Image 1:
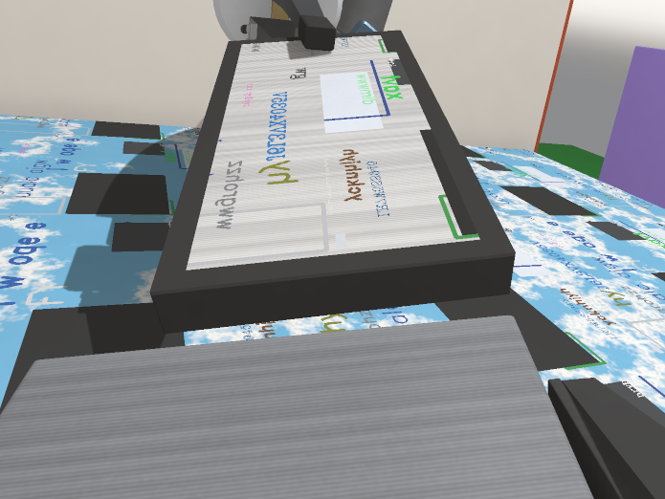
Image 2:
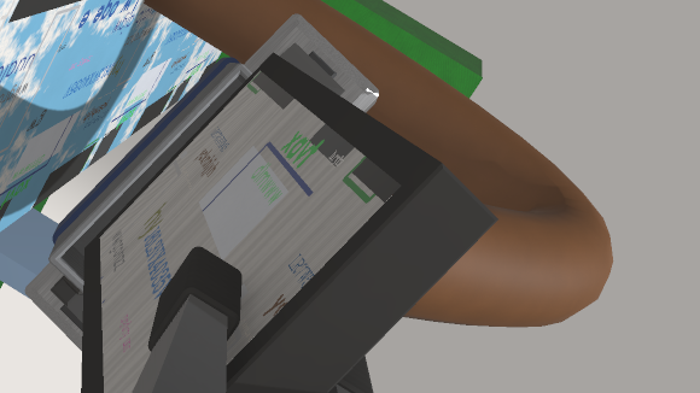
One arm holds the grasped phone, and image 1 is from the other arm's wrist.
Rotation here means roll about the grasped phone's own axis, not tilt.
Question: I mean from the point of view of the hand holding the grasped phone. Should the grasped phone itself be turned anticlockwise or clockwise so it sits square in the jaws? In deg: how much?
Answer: anticlockwise, 11°
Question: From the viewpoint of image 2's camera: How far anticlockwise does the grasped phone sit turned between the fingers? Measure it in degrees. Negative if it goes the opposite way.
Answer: -11
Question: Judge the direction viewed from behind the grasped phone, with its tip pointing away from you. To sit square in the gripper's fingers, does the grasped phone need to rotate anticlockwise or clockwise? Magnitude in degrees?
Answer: anticlockwise, 11°
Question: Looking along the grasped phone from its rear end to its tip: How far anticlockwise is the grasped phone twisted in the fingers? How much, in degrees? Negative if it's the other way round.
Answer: -11
